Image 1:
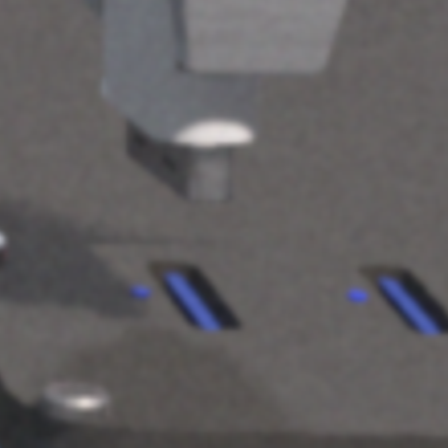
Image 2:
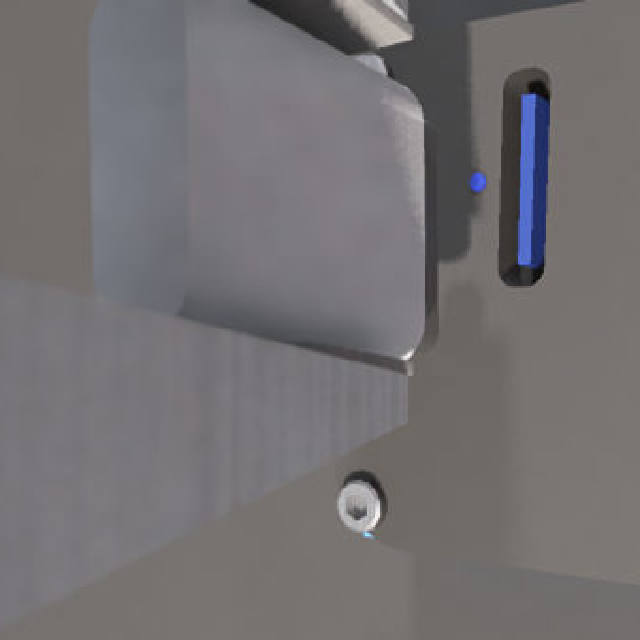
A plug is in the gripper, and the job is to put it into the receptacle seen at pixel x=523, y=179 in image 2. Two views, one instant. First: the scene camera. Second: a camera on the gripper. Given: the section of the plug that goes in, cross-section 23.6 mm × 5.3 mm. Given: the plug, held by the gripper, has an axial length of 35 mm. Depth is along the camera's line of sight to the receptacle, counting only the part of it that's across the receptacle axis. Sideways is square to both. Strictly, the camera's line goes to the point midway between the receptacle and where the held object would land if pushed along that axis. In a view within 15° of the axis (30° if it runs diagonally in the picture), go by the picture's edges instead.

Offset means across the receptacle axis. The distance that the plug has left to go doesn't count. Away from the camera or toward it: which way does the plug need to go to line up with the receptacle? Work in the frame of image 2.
toward
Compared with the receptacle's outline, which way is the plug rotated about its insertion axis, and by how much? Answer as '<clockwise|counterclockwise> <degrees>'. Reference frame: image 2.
counterclockwise 4.0
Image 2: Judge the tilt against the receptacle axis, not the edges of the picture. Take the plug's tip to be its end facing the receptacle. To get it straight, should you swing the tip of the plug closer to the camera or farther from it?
farther
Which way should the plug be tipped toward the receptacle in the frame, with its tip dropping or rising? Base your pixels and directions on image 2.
rising
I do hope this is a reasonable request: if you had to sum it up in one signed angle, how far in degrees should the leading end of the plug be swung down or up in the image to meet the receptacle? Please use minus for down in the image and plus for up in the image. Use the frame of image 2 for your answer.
+1.9°
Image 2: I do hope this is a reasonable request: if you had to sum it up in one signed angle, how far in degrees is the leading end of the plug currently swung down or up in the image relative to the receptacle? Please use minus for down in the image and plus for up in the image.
-1.9°
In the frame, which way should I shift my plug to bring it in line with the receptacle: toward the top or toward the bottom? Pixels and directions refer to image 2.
top
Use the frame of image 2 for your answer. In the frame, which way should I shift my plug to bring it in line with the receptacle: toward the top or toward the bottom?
top
